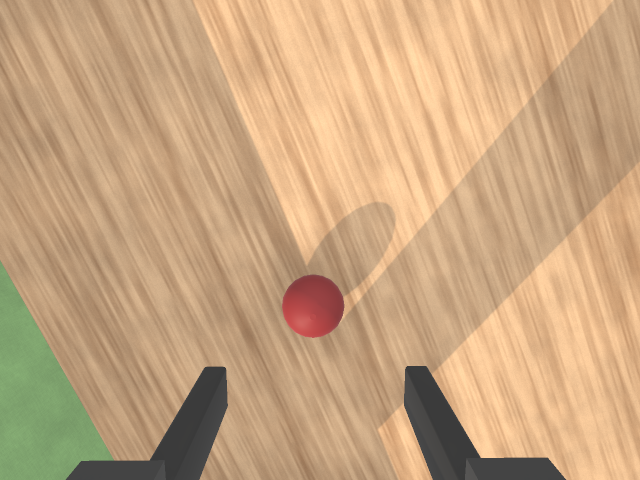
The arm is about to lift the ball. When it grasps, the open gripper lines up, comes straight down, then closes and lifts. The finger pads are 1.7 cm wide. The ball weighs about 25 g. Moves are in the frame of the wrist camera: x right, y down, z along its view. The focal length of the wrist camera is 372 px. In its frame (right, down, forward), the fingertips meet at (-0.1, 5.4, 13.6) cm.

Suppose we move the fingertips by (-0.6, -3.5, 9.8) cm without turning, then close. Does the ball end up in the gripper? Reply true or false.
false

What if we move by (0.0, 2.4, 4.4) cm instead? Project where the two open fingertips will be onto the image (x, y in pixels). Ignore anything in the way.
(249, 400) and (383, 399)

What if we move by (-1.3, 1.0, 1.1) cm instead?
(201, 401) and (366, 400)
